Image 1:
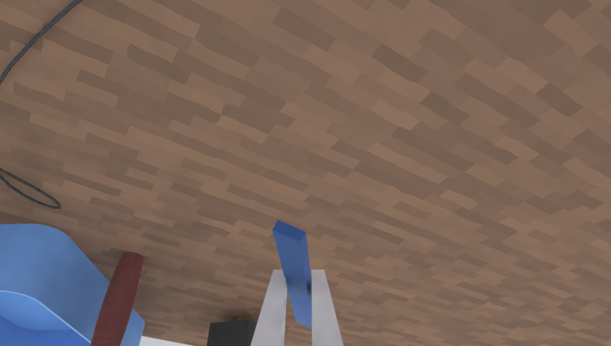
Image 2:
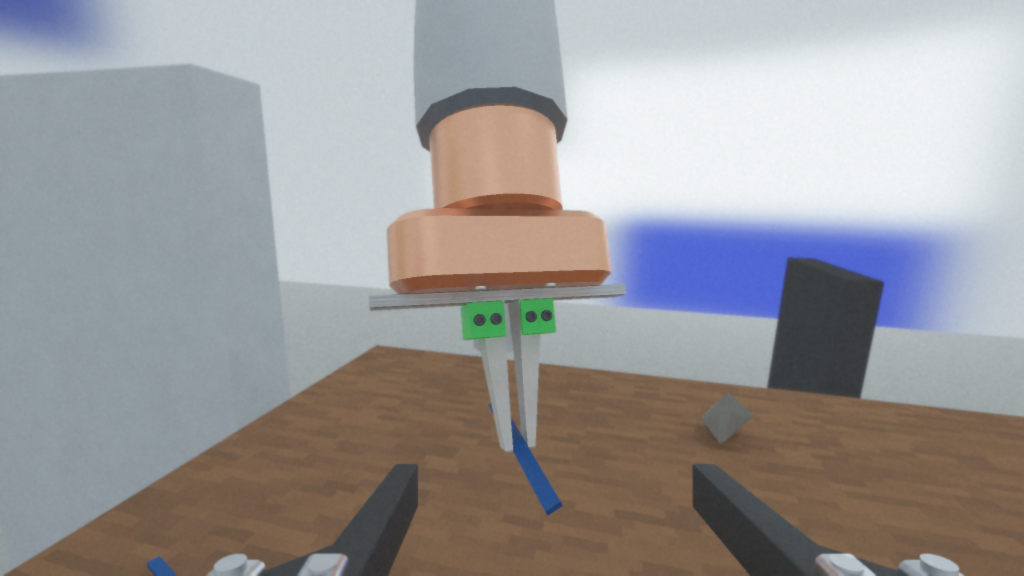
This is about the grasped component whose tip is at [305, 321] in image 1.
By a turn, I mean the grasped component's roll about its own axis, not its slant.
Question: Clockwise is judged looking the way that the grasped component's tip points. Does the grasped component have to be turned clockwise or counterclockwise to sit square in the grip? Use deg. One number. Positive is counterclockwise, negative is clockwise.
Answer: +27
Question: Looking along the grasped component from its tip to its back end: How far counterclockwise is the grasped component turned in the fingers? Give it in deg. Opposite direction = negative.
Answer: +27
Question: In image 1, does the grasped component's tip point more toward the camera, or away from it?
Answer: Away
